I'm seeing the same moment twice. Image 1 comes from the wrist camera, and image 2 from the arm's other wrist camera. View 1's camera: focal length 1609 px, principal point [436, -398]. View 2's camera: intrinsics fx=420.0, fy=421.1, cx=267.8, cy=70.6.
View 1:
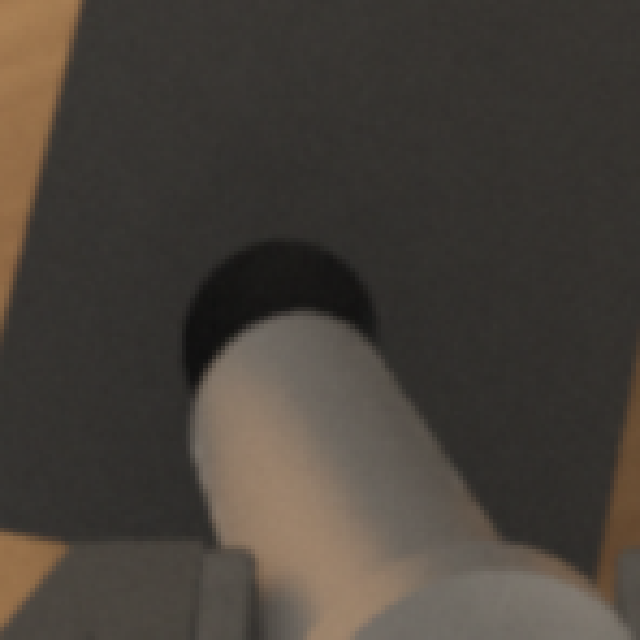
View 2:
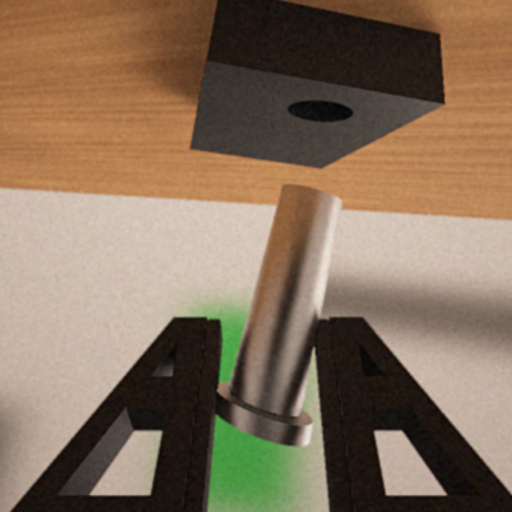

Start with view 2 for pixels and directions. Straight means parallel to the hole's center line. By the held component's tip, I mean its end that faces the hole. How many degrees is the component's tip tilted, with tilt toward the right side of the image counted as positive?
9.9°

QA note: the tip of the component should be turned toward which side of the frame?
Left

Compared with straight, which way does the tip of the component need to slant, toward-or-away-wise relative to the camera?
Toward the camera

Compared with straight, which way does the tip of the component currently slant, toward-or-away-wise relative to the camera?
Away from the camera

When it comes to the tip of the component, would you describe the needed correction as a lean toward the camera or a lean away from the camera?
Toward
